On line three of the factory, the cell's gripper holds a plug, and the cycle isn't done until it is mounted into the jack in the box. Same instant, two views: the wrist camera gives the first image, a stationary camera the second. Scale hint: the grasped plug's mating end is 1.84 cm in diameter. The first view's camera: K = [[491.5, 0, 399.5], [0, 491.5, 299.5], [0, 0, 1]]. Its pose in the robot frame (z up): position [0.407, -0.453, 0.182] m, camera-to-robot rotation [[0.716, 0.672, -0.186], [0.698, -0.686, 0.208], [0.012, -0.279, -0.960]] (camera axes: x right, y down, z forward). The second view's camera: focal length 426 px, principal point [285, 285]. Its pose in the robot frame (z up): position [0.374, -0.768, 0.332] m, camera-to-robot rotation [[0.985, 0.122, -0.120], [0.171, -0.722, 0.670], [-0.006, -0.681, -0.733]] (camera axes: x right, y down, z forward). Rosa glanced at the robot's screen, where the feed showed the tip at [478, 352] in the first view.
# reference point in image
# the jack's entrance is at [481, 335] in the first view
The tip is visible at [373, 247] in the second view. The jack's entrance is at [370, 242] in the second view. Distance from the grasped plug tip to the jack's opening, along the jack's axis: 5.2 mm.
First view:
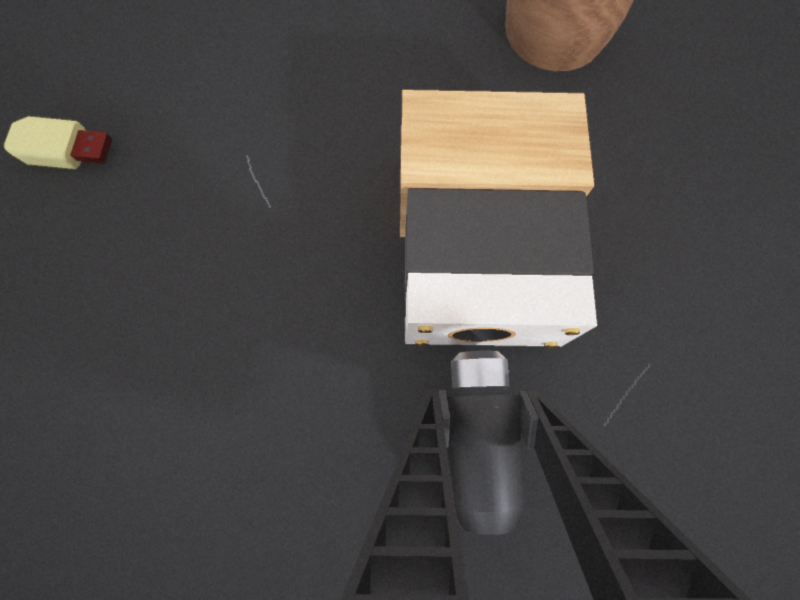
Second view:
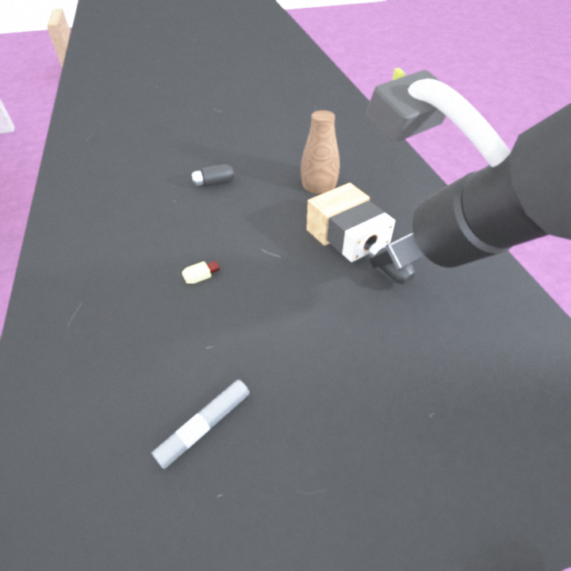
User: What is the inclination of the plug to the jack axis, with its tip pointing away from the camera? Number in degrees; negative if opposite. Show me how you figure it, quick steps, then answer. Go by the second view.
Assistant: If it were straight, the plug would be seen about 60° from end-on
It's seen about 65° from end-on
Its rear end leans 65 - 60 = 5° away from the camera, so its tip points towards the camera
=> -5
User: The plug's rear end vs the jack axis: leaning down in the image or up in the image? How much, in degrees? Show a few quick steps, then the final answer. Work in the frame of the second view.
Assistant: Tip at [373, 247]
50 mm back along its center line: [406, 276]
If it were straight, that would be at [406, 274]
The difference has a component of 1.0 px down in the image
At about 1.0 px/mm, that's 1.0 / 1.0 = 1.0 mm
Its rear end leans asin(1.0 / 50) = 1° that way, so its tip points up in the image
=> 1° down
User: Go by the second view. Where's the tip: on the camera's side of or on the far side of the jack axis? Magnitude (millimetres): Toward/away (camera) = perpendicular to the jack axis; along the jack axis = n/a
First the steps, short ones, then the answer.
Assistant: The second view: tip at [373, 247], jack at [370, 242]
The first view: tip at [478, 352], jack at [481, 335]
Let g be the gap along the axis, d the offset away from the second view's camera, and s the offset downward in the second view
s ≈ 2.6 mm
In the second view it looks 5.6 mm out along the axis: 0.86 g + 0.51 d = 5.6
In the first view it looks -1.2 mm across the axis (right is positive): 0.51 d - 0.86 s = -1.2
Solving: g = 5.3 mm, d = 2.0 mm
=> 2.0 mm to the far side
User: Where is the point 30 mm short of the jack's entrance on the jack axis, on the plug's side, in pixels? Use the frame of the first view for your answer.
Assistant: [484, 430]
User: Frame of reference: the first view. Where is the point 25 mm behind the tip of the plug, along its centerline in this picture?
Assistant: [482, 430]
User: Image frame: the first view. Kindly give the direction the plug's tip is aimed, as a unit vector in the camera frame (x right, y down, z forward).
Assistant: [-0.02, -0.98, 0.21]
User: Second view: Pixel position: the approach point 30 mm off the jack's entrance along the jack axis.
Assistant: [389, 257]
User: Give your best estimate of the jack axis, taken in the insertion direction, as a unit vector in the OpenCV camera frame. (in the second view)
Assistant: [-0.55, -0.61, 0.57]
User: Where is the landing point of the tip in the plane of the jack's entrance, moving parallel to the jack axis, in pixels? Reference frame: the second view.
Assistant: [369, 244]
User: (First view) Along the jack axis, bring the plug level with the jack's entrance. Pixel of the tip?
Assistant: [478, 337]
